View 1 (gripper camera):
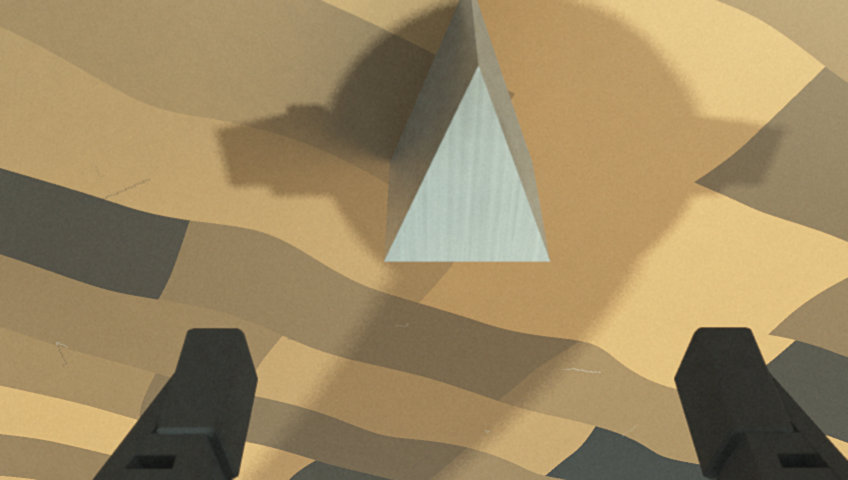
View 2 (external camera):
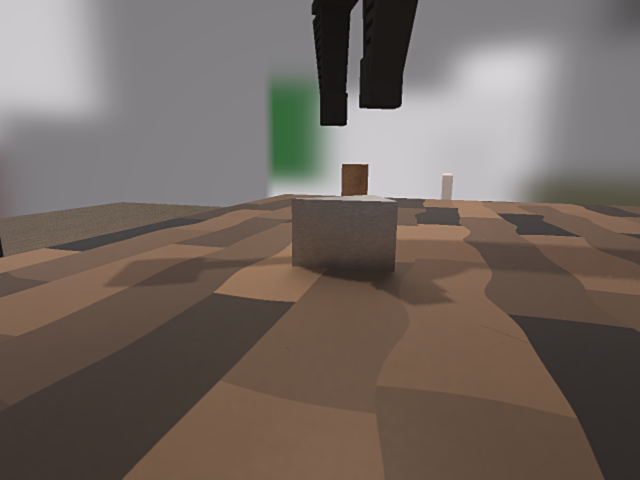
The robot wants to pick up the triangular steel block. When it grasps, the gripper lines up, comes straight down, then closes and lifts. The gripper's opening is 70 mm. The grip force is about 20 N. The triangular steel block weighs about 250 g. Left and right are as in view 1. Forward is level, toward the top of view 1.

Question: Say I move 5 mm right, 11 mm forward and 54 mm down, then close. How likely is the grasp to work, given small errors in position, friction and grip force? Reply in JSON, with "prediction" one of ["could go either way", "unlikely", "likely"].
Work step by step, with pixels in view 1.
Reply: Open fingertips: (315, 106) and (653, 105)
Their height above the table: 20 mm
Way in: clear.
The fingers overlap it by 15 mm from their tips.
Width at the pads: 18 mm
Once gripped, the pads press on it about 20° from head-on.
Weight: about 250 g
Center of mass: (466, 154), 14 mm horizontally from the middle of where it's gripped
The pads can hold that.
Answer: {"prediction": "likely"}

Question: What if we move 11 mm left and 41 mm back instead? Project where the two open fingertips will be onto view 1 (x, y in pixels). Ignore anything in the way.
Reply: (234, 474) and (576, 473)

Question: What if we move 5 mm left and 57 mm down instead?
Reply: (273, 143) and (589, 142)
